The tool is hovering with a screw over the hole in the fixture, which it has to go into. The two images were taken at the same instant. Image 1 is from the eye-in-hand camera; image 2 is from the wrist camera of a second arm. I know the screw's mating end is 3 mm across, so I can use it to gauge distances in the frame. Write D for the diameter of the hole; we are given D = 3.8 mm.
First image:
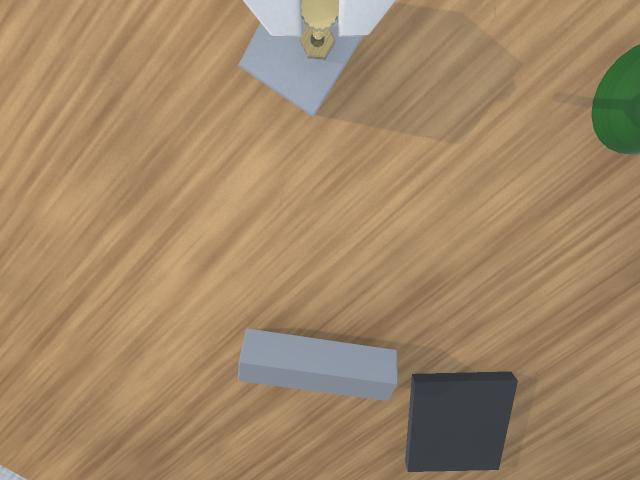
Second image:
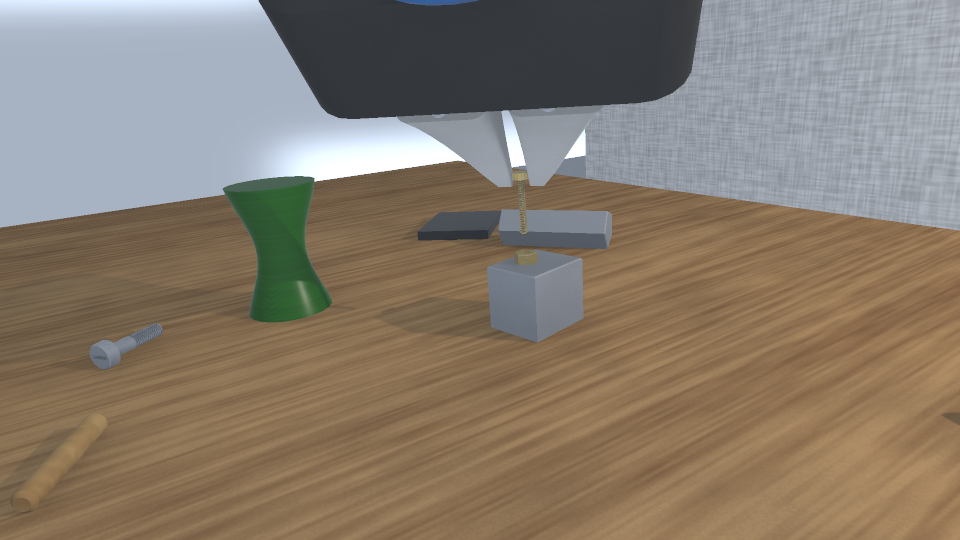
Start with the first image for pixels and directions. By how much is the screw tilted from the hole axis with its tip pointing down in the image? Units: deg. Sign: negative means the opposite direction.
0
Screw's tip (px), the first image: (318,33)
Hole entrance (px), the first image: (317,39)
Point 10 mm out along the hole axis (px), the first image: (317,32)
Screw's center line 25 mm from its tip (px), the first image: (319,7)
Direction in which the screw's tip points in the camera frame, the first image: [-0.02, -0.35, 0.94]
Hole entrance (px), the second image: (525,251)
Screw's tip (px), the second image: (524,232)
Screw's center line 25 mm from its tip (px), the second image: (520,172)
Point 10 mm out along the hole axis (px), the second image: (524,228)
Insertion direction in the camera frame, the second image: [0.07, 0.95, 0.30]
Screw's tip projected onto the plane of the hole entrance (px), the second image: (525,252)
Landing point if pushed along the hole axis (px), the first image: (318,38)
